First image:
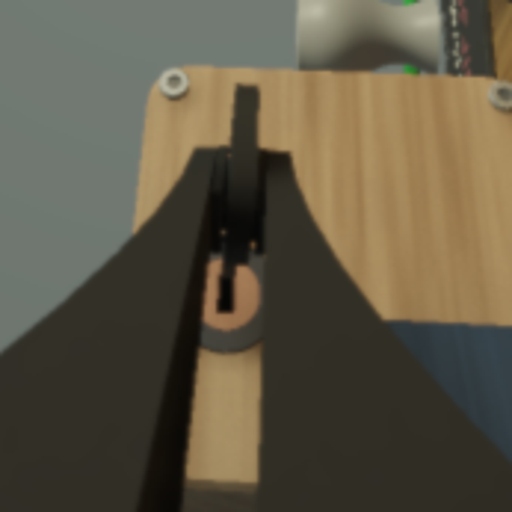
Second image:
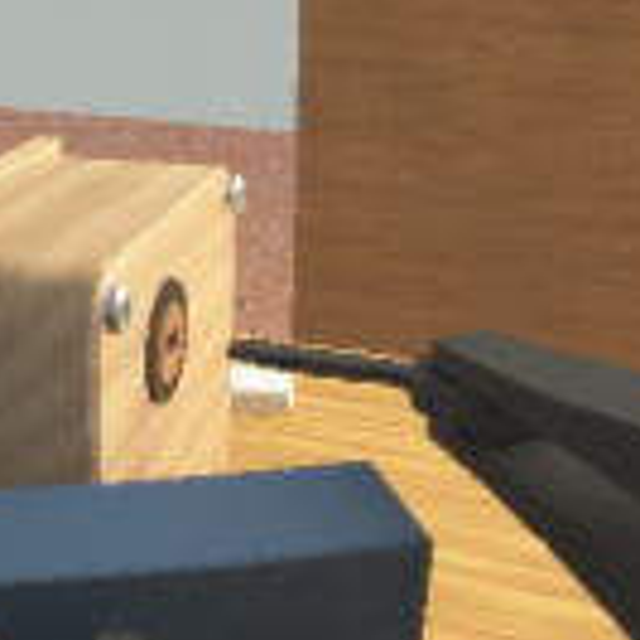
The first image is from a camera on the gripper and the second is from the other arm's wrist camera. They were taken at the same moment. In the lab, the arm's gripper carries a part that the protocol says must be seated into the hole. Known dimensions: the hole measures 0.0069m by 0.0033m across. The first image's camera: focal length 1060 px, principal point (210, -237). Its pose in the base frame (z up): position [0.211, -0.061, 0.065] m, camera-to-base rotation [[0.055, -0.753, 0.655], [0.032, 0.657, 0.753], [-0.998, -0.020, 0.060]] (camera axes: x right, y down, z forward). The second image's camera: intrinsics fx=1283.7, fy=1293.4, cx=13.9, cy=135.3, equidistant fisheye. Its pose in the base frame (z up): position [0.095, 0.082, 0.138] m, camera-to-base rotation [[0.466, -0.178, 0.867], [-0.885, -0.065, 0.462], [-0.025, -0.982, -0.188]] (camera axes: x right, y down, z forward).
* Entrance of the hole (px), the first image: (226, 293)
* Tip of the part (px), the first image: (227, 272)
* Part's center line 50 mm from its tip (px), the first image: (245, 139)
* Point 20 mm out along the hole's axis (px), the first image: (224, 249)
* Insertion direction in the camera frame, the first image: [0.03, 0.72, 0.69]
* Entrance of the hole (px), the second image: (171, 341)
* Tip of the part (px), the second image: (228, 349)
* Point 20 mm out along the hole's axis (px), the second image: (302, 354)
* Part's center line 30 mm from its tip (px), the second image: (428, 381)
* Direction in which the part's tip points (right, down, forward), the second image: [-0.92, -0.12, 0.37]
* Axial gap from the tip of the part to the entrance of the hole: 9 mm
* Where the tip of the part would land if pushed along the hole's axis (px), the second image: (172, 343)
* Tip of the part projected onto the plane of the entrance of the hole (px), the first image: (228, 291)

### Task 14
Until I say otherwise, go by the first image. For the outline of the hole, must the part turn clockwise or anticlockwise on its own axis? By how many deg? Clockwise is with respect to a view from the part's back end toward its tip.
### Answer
0°

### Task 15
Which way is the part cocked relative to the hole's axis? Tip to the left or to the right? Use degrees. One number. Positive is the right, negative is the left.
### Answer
-4

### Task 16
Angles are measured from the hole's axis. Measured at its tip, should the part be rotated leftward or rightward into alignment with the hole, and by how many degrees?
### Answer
Rightward, 4°

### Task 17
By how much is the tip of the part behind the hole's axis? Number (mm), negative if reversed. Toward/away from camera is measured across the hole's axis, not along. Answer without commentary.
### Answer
0
